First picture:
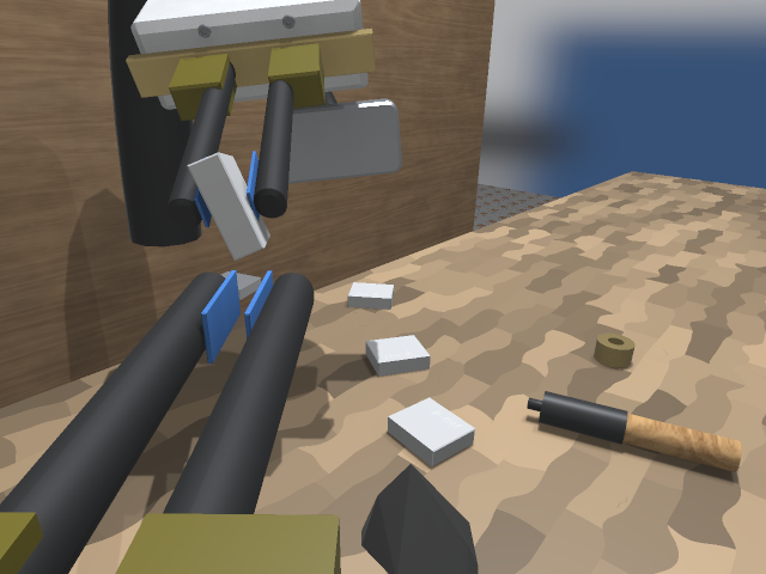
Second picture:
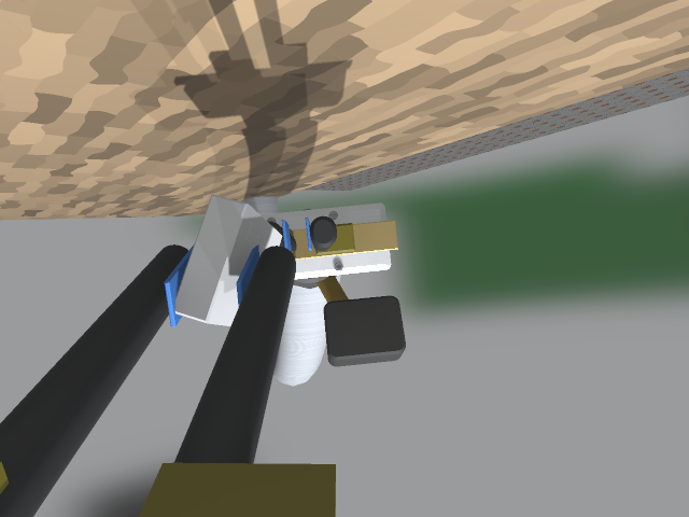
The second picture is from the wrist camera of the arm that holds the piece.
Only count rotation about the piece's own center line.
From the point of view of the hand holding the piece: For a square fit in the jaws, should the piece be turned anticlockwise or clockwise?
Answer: anticlockwise
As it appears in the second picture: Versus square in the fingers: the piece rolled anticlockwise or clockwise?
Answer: clockwise
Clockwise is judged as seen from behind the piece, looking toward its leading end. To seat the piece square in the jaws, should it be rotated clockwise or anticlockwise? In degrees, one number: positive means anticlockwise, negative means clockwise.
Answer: +16
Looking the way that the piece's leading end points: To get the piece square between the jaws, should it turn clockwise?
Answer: no
